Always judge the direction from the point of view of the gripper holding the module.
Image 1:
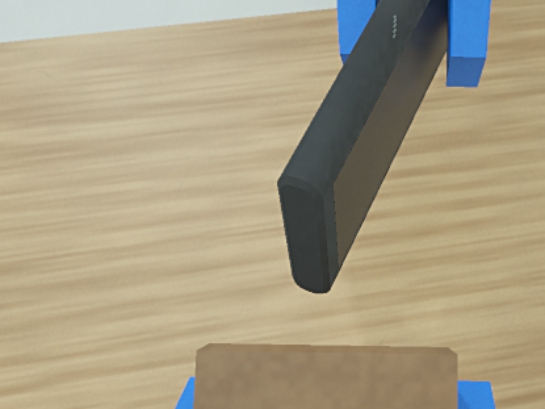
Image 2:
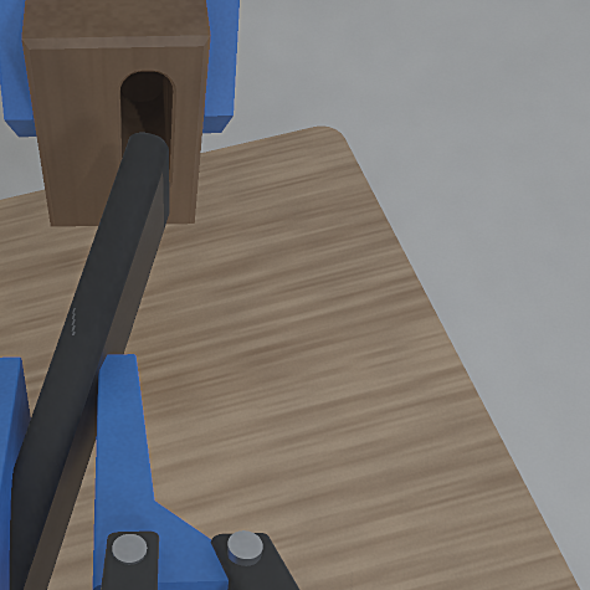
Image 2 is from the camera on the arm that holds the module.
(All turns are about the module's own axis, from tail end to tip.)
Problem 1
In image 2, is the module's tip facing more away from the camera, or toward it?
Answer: away
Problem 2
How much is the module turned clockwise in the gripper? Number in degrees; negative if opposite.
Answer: -3
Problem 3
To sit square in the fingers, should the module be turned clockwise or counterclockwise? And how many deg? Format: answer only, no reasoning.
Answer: clockwise, 3°
